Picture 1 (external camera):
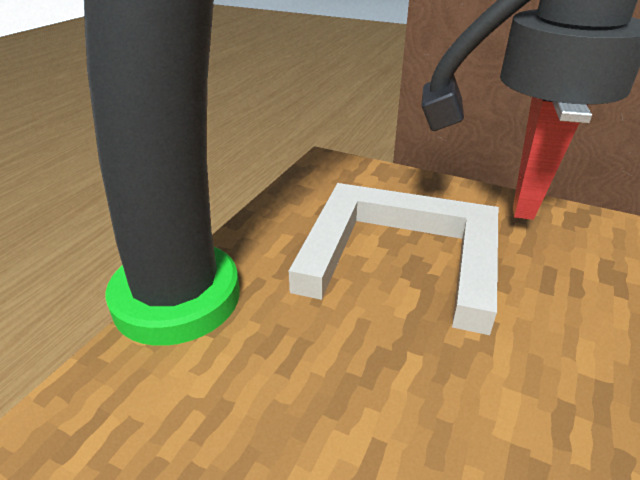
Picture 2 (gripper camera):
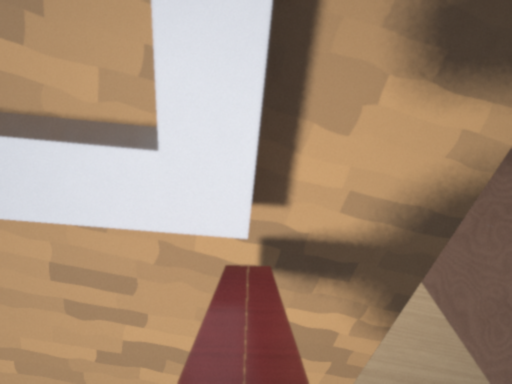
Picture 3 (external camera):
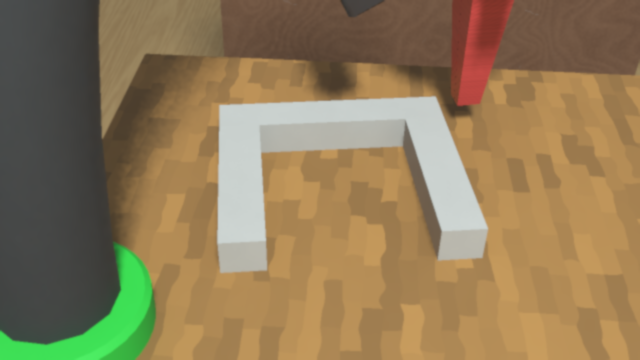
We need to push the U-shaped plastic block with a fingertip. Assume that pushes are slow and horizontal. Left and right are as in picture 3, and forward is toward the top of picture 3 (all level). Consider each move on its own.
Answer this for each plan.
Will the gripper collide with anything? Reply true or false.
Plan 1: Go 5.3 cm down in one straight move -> true
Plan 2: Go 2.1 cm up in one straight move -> false
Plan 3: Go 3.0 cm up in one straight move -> false
